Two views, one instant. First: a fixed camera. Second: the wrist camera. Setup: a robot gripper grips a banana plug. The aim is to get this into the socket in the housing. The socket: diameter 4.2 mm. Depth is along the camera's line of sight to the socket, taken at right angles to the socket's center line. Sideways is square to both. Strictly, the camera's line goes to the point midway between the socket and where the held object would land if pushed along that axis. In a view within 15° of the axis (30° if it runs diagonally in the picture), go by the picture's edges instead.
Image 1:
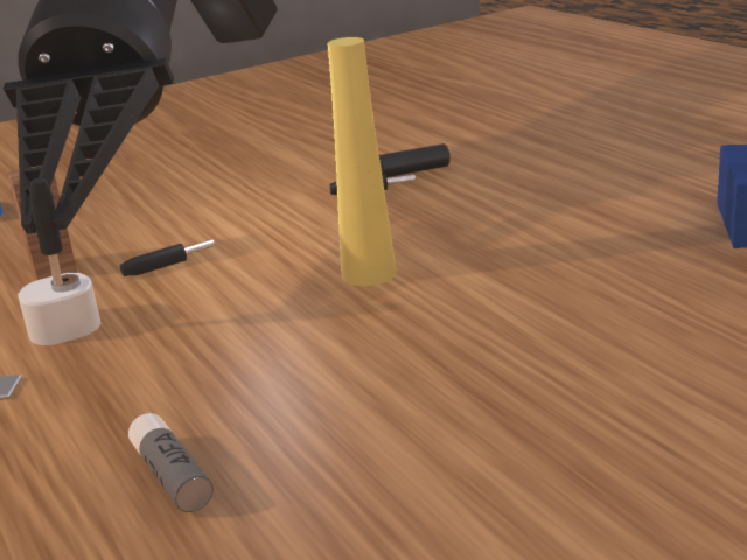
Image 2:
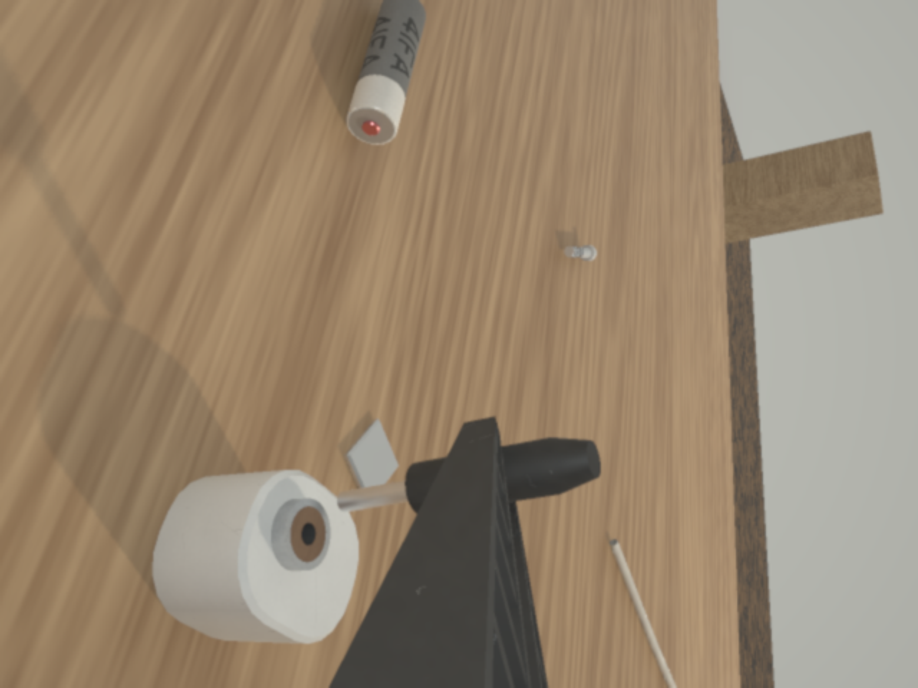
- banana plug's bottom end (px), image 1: (58, 284)
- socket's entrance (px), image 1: (64, 280)
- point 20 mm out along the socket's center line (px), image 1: (55, 241)
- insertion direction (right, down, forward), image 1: [0.09, 0.90, 0.43]
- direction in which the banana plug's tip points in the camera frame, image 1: [0.02, 0.87, 0.49]
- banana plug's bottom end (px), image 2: (341, 502)
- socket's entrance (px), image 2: (308, 534)
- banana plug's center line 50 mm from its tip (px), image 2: (580, 461)
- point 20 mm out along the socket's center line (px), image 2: (398, 530)
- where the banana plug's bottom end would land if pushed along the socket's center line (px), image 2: (332, 502)
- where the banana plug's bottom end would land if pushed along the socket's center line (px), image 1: (59, 288)
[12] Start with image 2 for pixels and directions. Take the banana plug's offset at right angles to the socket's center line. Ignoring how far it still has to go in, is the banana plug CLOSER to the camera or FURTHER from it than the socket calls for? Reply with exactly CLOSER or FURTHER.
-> FURTHER
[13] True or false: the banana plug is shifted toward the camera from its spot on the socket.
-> False
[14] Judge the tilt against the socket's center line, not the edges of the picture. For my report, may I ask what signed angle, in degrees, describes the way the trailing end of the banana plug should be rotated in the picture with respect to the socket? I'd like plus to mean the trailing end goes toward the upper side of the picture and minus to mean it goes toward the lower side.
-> -5°
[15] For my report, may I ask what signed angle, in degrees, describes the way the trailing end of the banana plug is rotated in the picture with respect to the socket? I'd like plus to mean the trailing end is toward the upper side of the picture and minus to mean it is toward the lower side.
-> +5°
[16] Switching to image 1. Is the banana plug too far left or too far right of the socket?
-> left
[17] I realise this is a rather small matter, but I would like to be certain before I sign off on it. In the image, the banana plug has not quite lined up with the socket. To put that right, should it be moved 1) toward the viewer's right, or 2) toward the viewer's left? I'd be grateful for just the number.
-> 1
